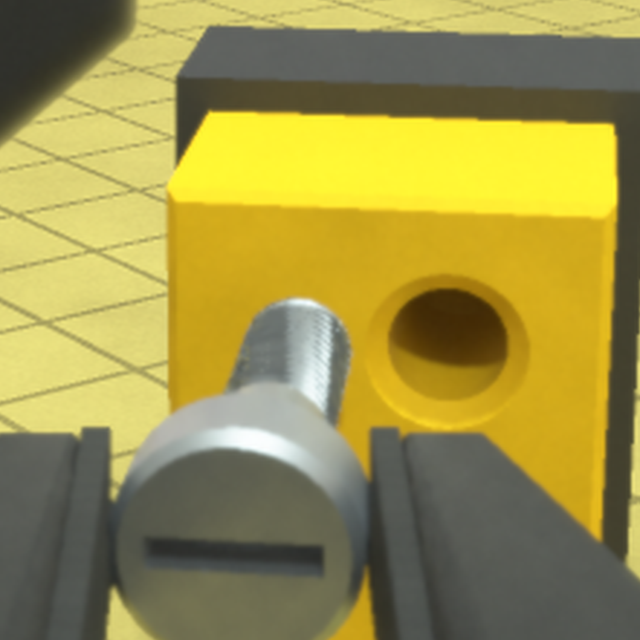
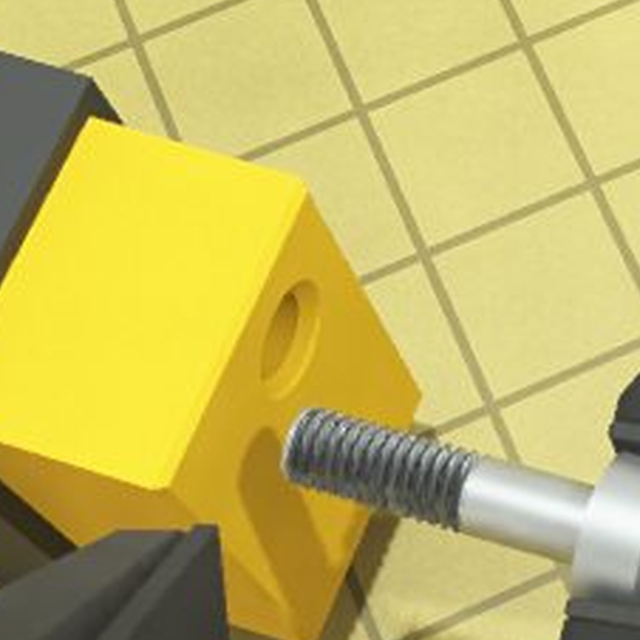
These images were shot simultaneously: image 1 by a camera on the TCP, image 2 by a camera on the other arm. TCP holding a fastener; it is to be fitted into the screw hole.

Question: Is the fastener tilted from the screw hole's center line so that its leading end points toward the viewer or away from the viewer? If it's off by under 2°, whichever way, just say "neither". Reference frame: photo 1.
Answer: neither
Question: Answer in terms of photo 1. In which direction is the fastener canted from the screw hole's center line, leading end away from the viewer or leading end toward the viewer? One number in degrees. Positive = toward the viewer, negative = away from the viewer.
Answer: -1
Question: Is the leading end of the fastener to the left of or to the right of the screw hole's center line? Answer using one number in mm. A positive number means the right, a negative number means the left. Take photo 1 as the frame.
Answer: -10.5
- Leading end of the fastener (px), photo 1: [298, 349]
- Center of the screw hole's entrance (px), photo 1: [446, 352]
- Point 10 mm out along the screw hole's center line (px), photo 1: [438, 401]
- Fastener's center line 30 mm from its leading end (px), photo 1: [248, 508]
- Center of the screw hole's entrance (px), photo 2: [291, 339]
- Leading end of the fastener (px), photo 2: [300, 444]
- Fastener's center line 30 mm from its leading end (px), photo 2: [596, 529]
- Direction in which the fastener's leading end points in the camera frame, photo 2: [-0.95, -0.26, 0.15]
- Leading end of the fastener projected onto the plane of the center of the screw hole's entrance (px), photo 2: [241, 426]
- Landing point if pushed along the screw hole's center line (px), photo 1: [307, 321]
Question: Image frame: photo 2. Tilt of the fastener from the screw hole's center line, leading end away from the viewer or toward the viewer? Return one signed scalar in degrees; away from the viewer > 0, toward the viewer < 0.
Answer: 1
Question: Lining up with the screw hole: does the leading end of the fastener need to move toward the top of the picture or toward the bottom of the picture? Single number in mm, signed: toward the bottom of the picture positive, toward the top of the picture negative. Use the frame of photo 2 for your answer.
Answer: -9.3
